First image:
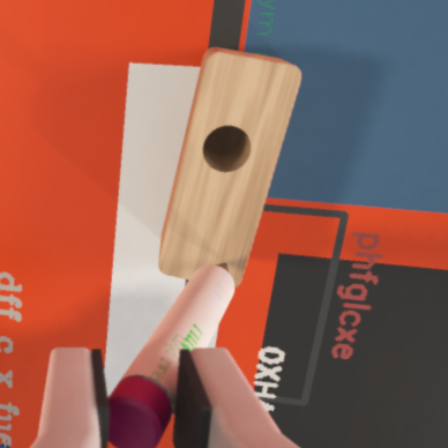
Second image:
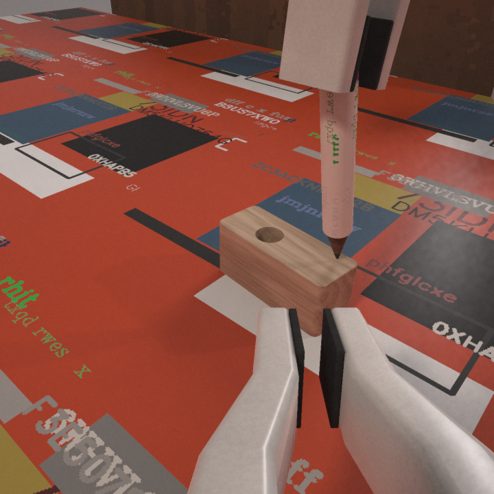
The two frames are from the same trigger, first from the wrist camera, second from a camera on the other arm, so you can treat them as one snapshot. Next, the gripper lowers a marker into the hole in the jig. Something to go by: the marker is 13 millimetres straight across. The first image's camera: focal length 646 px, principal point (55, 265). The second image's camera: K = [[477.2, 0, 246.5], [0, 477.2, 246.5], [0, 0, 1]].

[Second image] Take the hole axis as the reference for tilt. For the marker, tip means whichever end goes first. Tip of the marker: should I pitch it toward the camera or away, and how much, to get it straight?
Toward, 12.1°

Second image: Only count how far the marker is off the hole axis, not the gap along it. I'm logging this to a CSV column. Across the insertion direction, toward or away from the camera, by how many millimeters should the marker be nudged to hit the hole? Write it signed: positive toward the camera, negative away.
-15.8

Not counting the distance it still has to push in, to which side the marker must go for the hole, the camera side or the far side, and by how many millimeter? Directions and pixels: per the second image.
To the far side, 15.8 mm.

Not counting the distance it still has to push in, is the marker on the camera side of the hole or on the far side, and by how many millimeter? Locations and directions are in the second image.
On the camera side, 15.8 mm.

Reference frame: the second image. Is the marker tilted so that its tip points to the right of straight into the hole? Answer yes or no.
yes

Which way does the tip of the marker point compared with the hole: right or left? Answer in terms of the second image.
Right

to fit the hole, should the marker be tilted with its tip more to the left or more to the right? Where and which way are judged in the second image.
left

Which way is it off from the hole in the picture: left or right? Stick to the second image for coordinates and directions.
Right
